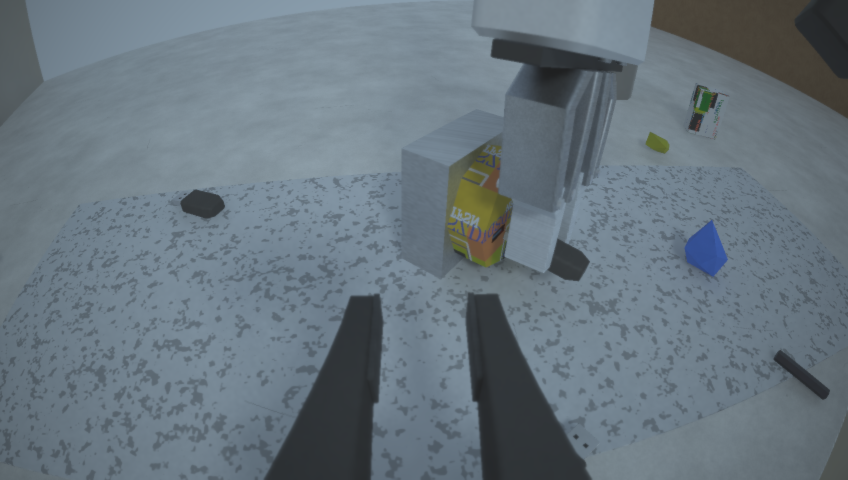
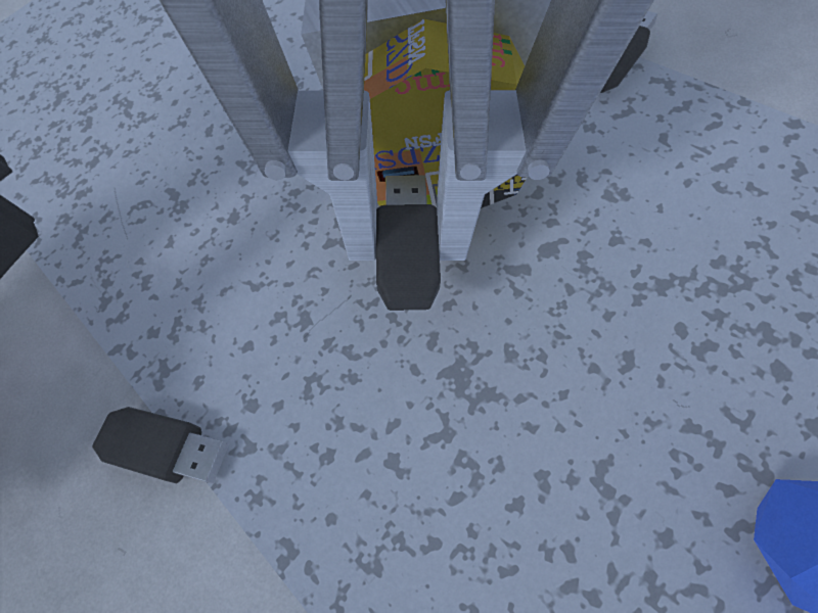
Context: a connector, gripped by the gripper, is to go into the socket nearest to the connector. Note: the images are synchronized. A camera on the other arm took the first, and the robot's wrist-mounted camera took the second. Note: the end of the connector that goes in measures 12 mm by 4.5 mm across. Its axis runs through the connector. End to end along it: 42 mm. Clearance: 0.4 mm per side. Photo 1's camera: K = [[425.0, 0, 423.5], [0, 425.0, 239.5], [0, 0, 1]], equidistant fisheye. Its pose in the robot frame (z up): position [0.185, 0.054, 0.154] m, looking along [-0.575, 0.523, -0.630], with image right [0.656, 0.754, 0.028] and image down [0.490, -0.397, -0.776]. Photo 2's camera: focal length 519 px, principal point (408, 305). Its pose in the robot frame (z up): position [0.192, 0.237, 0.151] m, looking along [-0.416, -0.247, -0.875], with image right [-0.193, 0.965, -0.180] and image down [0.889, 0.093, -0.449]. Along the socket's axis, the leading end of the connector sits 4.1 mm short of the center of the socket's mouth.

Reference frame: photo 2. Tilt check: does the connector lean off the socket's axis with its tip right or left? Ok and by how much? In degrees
left, 1°
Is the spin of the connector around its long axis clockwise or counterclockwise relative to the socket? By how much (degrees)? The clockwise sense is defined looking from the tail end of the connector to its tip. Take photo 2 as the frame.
clockwise, 10°
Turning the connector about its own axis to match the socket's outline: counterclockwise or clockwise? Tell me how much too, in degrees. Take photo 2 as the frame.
counterclockwise, 10°
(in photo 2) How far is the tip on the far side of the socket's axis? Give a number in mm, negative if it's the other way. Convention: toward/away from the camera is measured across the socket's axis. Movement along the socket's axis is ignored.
-2.2
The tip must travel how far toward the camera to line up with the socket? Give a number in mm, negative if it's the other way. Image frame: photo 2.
-2.2
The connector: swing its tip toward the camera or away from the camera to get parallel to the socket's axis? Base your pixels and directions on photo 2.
away
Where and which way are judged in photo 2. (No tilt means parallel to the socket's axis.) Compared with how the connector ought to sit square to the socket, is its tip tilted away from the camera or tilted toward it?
Toward it
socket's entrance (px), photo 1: (498, 233)
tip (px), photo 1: (508, 230)
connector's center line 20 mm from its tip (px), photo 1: (544, 249)
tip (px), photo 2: (405, 179)
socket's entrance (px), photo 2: (398, 174)
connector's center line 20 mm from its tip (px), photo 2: (407, 236)
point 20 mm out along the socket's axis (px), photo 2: (398, 226)
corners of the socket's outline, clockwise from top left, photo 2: (376, 171), (416, 165), (419, 177), (379, 182)
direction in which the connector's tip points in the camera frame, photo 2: [-0.02, -0.92, 0.39]
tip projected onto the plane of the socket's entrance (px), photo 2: (405, 169)
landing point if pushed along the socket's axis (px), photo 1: (501, 227)
